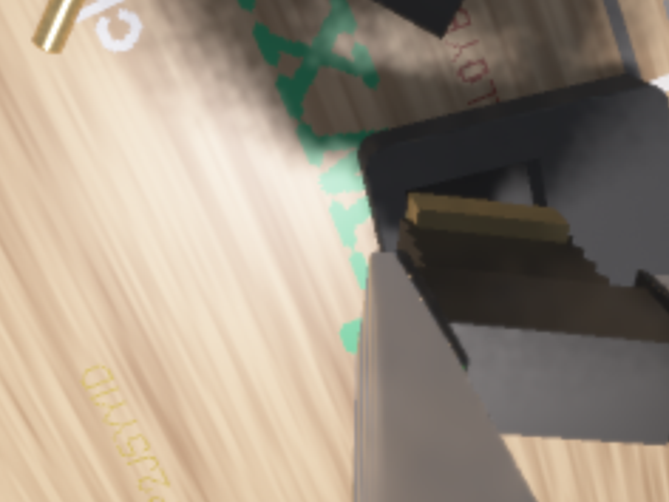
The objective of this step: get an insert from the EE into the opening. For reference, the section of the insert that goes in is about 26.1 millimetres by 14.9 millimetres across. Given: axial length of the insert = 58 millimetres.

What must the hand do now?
Swing the insert's tail end 2° right, pivoting on its tip. Roll it 19° counterclockwise, as seen from its tail end. Shift the insert 4.4 mm right. Then push it straight in.
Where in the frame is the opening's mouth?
[480, 212]
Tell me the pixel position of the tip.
[471, 232]
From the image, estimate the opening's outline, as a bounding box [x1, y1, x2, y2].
[405, 157, 551, 267]
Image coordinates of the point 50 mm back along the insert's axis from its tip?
[545, 357]
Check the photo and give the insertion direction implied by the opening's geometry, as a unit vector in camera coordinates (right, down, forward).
[0.11, -0.42, 0.90]
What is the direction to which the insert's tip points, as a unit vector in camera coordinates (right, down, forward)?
[0.15, -0.43, 0.89]
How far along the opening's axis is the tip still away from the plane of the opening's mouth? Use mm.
11.1 mm
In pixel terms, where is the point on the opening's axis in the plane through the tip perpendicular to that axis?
[495, 231]
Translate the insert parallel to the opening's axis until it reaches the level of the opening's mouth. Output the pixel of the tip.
[457, 213]
